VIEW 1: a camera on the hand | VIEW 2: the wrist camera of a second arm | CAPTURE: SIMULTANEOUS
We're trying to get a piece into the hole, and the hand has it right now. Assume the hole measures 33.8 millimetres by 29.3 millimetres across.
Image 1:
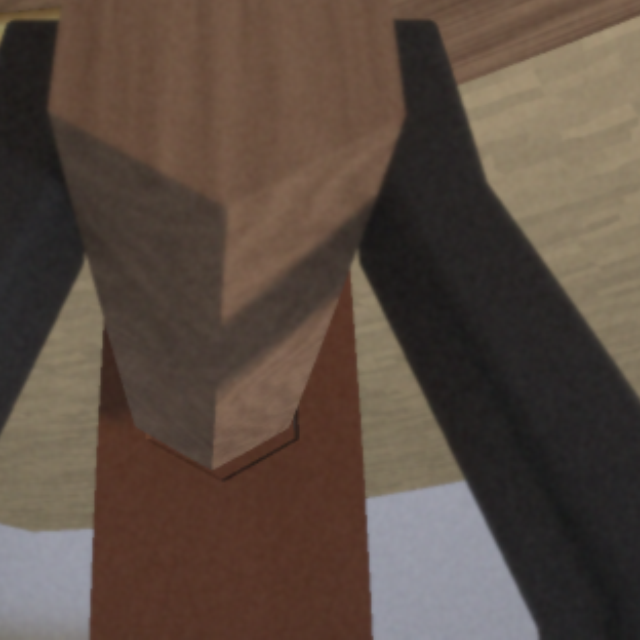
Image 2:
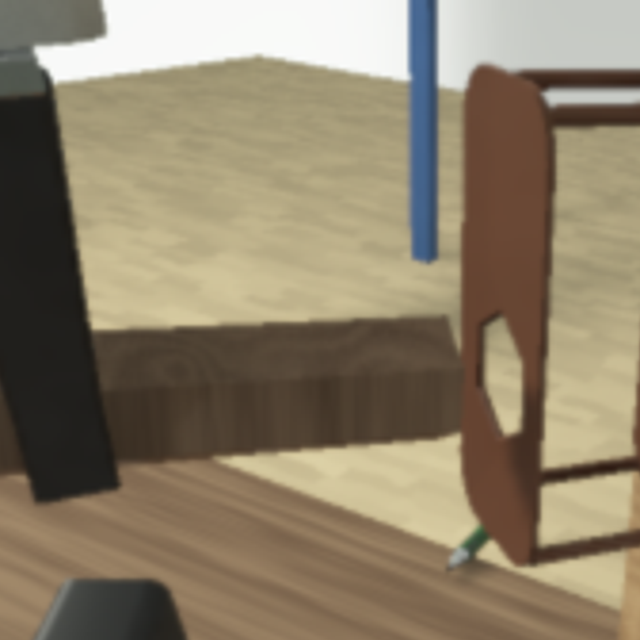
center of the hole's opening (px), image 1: [222, 399]
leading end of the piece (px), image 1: [212, 386]
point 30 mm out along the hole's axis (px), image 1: [222, 351]
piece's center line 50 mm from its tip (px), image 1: [216, 296]
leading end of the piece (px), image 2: [444, 378]
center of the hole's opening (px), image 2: [498, 377]
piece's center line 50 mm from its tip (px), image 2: [242, 391]
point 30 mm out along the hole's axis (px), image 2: [386, 390]
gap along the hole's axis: 15.6 mm
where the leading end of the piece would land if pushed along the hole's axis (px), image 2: [501, 372]
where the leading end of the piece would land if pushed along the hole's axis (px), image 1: [212, 408]
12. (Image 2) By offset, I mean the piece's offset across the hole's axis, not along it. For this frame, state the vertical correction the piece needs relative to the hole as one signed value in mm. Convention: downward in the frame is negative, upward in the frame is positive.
-1.1 mm
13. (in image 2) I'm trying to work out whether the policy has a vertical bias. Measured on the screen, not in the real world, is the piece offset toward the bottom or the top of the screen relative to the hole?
Top
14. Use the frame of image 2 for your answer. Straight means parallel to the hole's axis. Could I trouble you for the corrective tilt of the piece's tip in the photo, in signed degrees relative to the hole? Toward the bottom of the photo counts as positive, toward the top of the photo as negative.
-3°
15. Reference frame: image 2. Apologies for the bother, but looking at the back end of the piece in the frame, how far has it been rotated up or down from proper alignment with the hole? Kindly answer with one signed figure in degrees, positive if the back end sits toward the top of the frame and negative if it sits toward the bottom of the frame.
+3°
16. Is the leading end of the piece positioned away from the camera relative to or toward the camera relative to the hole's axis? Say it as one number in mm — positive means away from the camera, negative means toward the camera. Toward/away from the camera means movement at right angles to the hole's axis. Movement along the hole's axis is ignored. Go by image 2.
-2.6
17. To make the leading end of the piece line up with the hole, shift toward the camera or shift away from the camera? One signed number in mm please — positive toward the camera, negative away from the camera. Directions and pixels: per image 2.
-2.6
